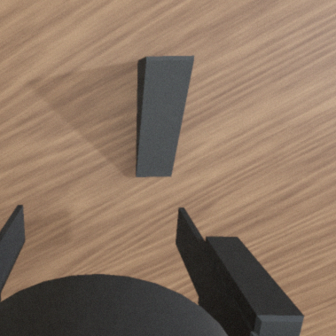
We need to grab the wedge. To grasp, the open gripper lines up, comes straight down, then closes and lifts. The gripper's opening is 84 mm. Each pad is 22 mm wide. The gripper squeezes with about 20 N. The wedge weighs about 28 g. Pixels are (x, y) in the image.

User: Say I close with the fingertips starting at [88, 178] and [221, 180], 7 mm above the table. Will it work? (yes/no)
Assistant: no
